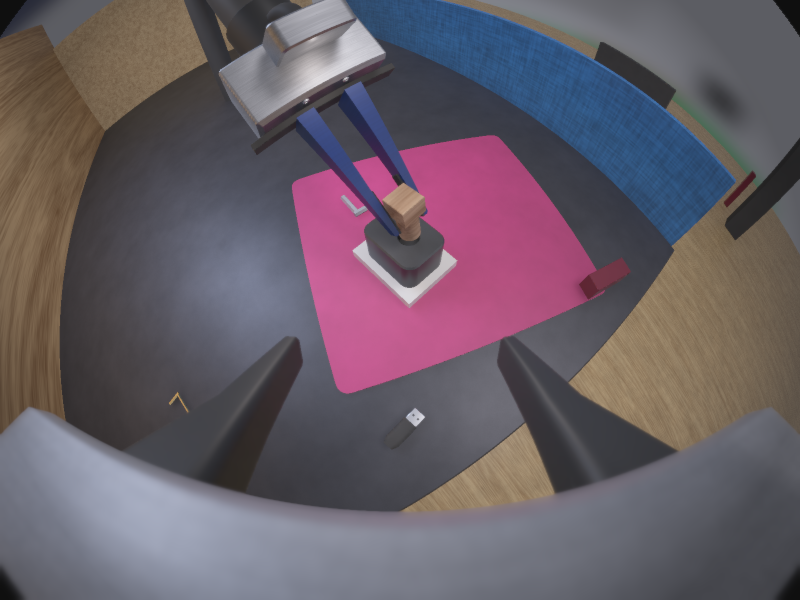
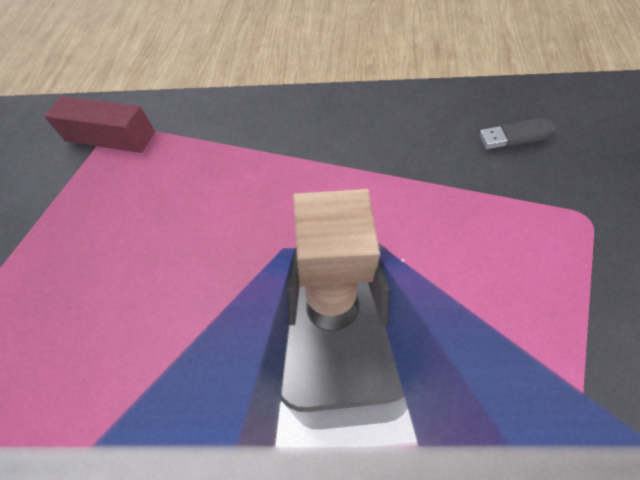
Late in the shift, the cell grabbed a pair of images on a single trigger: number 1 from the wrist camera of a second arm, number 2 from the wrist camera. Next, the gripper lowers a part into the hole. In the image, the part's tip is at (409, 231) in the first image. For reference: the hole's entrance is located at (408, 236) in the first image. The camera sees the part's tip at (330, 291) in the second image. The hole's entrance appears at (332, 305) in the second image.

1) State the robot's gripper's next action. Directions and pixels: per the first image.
Tilt the part's top 6° right and 4° away from the camera, pivoting on its leading end. Shift the part 1 mm left and 1 mm away from the camera. Then push it straight in.
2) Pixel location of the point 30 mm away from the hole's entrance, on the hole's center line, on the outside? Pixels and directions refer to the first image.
(408, 215)
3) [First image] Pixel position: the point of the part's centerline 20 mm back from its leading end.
(407, 218)
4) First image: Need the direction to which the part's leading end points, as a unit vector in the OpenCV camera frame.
[0.13, 0.33, 0.93]
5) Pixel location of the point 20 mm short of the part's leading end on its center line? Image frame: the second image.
(332, 266)
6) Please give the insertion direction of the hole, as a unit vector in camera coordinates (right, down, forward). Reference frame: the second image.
[0.13, 0.52, 0.84]
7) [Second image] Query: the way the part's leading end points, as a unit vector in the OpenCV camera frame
[0.00, 0.51, 0.86]
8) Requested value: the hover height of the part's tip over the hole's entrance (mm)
9
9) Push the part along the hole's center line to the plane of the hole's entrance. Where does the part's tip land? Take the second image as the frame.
(333, 301)
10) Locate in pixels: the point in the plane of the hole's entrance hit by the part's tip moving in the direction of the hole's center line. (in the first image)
(409, 237)
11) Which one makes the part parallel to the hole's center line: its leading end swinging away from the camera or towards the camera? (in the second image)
towards
